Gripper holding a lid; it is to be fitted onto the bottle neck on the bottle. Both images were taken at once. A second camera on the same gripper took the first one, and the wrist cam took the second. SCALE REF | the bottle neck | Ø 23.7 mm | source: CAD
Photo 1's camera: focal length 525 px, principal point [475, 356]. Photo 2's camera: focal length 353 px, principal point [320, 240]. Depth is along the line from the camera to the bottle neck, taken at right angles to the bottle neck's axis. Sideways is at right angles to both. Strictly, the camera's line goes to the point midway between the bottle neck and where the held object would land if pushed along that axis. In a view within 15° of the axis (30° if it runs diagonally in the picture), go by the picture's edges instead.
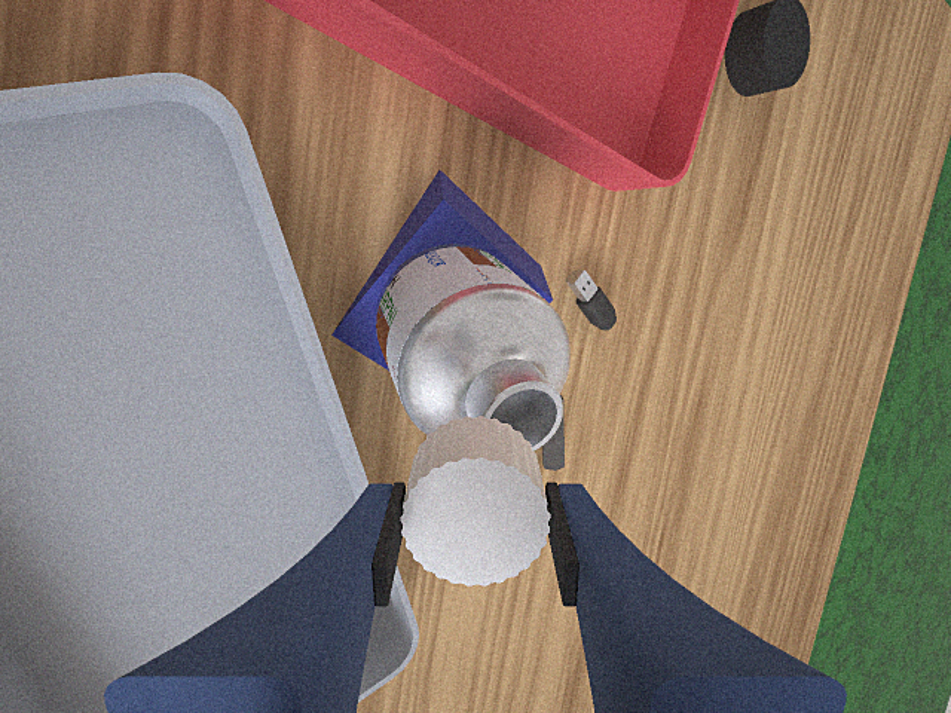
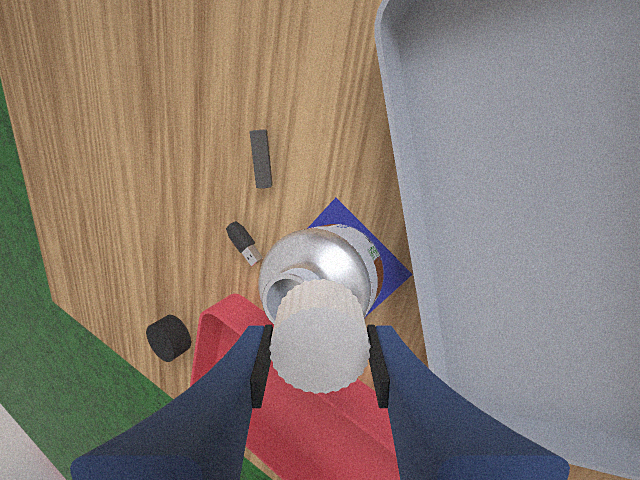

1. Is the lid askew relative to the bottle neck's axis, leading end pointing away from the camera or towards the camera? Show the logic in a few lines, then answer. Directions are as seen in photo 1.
Leading end at [475, 474]
10 mm back along its center line: [475, 499]
If it were straight, that would be at [490, 505]
The difference has a component of 10.4 px towards the camera
At about 3.28 px/mm, that's 10.4 / 3.28 = 3.2 mm
Its tail end leans asin(3.2 / 10) = 19° that way, so its leading end points away from the camera
Final answer: Away

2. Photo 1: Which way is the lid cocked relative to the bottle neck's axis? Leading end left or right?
Right
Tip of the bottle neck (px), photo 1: [523, 421]
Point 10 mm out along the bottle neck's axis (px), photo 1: [539, 444]
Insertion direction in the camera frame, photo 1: [-0.32, -0.46, 0.83]
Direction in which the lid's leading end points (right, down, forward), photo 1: [0.00, -0.30, 0.95]
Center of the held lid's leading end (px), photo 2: [319, 318]
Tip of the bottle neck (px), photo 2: [288, 303]
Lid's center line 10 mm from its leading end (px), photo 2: [319, 335]
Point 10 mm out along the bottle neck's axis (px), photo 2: [277, 310]
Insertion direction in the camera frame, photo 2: [0.32, -0.10, 0.94]
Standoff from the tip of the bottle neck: 14.8 mm
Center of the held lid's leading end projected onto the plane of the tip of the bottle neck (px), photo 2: [332, 306]
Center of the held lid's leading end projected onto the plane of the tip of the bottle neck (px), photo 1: [456, 436]
